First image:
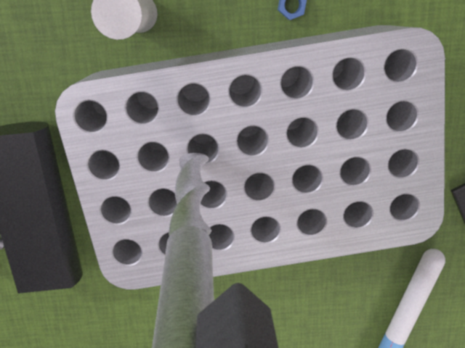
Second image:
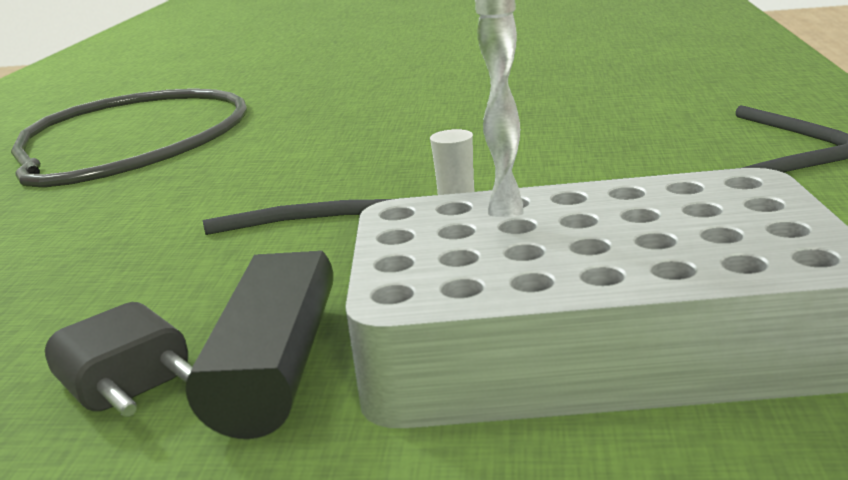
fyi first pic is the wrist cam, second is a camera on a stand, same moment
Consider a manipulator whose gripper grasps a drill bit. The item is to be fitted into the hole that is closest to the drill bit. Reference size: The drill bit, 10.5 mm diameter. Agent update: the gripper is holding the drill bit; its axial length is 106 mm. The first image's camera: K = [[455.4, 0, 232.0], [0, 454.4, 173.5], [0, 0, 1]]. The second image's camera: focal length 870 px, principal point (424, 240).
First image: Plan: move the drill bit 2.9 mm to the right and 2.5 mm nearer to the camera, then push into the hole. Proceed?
Yes. It's already straight, so go ahead.
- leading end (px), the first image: (194, 159)
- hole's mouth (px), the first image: (202, 149)
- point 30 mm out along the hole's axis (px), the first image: (201, 177)
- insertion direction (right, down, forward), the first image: [-0.05, -0.34, 0.94]
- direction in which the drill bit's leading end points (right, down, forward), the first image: [-0.06, -0.37, 0.93]
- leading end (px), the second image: (505, 213)
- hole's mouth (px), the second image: (517, 225)
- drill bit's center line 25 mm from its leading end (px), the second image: (501, 133)
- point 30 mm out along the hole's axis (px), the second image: (512, 129)
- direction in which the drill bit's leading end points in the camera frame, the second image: [0.09, 0.89, 0.44]
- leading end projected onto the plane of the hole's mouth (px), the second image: (506, 228)
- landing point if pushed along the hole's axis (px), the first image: (194, 155)
